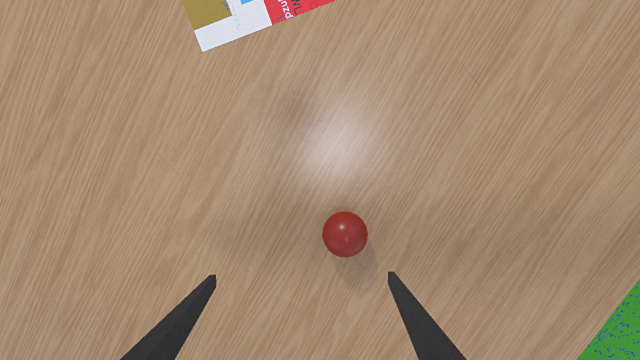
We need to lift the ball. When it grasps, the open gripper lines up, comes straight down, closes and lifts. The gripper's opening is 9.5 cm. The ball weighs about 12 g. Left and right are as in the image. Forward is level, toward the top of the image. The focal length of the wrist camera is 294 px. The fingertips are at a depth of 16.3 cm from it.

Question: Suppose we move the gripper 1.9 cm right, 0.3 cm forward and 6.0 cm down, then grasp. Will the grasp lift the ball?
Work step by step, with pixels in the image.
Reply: Open fingertips: (269, 236) and (394, 234)
Their height above the table: 1.2 cm
Way in: clear.
The fingers overlap it by 2.1 cm from their tips.
Width at the pads: 3.3 cm
Once gripped, the pads press on it head-on.
Weight: about 12 g
Center of mass: (344, 234), 0.2 cm horizontally from the middle of where it's gripped
The pads can hold that.
Answer: Yes.

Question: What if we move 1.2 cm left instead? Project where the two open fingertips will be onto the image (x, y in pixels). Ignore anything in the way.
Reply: (193, 279) and (365, 276)

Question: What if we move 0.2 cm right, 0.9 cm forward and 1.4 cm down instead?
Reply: (226, 253) and (386, 250)
